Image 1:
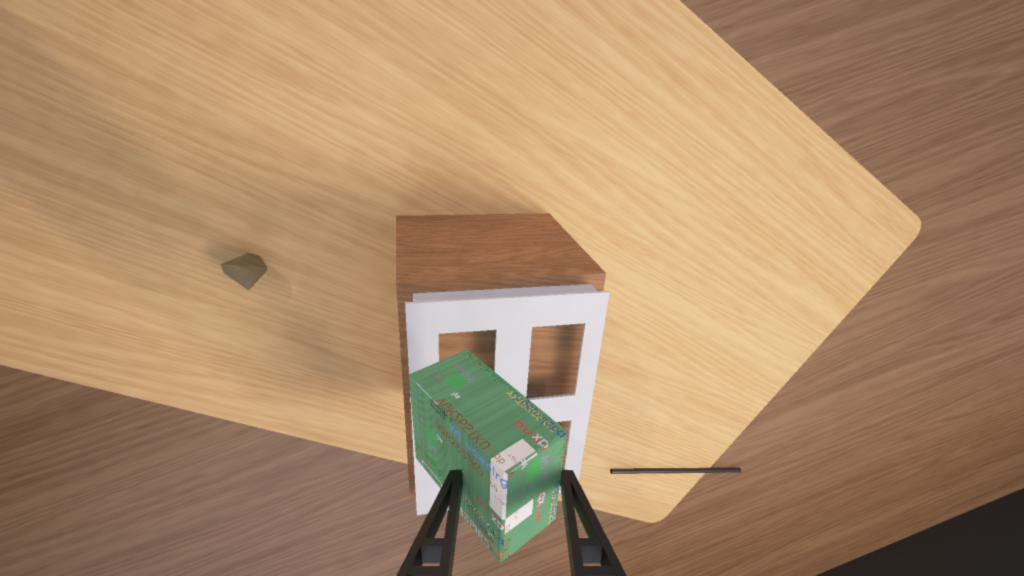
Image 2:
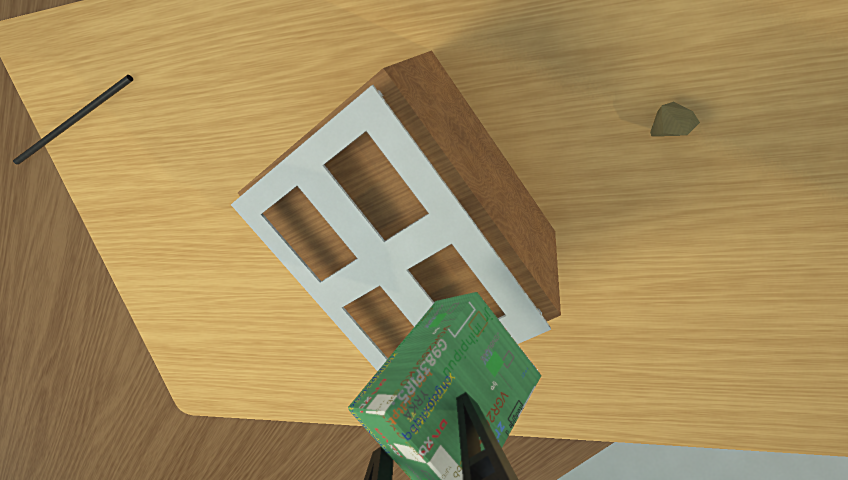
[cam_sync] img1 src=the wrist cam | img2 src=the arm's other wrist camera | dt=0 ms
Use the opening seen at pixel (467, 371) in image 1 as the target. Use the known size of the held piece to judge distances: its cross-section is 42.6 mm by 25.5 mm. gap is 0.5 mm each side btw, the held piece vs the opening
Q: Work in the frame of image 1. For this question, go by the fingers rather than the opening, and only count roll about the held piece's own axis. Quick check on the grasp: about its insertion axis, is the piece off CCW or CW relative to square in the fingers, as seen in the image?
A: CW
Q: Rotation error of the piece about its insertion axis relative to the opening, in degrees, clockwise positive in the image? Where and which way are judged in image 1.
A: -1.6
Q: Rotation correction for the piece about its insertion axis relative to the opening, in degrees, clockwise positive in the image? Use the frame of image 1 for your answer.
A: +1.6
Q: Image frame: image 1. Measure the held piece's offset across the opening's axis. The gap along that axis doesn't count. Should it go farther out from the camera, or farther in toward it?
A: Farther out from the camera, 11 mm.
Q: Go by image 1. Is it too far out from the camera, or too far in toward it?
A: Too far in toward the camera, 11 mm.
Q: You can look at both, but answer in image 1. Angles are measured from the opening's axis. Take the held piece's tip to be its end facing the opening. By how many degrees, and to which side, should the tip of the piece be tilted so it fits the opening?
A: 27.2° to the right
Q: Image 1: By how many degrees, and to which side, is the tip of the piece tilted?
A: 27.2° to the left
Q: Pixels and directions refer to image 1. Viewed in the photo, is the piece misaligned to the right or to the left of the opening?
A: Left
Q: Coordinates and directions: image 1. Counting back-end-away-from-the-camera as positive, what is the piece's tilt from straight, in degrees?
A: 5.3 degrees
